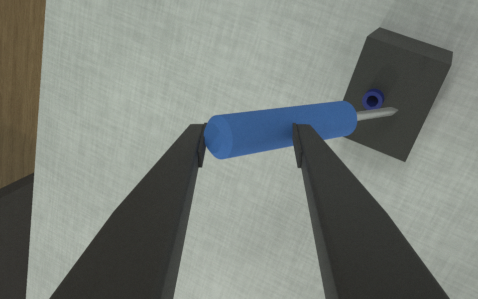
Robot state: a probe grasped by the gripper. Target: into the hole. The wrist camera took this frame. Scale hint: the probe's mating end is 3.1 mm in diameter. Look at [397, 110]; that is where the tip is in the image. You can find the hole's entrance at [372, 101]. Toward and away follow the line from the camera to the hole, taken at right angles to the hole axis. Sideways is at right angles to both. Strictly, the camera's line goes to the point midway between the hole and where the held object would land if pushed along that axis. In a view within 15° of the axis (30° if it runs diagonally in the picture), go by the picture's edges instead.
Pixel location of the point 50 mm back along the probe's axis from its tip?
[308, 123]

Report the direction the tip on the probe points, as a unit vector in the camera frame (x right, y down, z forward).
[0.77, -0.14, 0.63]

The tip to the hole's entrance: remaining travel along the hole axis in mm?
1.8 mm

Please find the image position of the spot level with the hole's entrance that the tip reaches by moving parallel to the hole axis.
[398, 108]

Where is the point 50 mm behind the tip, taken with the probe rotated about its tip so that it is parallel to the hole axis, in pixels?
[377, 155]

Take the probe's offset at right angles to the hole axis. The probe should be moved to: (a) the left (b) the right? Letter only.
a

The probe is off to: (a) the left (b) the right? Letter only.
b

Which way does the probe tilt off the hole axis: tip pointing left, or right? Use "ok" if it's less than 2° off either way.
Right

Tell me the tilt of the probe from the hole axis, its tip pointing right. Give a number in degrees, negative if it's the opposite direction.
27
